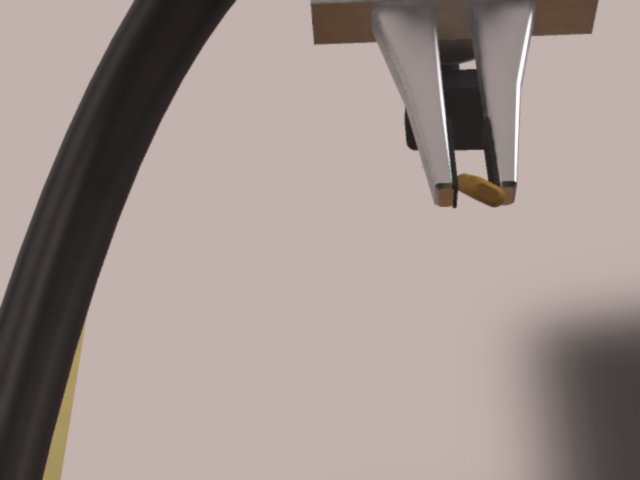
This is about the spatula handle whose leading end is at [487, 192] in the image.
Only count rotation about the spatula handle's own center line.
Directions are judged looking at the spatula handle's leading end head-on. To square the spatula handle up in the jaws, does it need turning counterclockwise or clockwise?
counterclockwise
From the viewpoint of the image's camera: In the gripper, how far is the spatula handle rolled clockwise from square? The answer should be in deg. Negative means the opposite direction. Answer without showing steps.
29.6
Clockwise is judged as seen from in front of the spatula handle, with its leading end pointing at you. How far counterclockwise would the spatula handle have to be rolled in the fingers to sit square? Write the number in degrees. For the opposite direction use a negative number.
29.6
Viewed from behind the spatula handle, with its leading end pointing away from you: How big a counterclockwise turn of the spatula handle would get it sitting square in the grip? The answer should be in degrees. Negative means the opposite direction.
-29.6
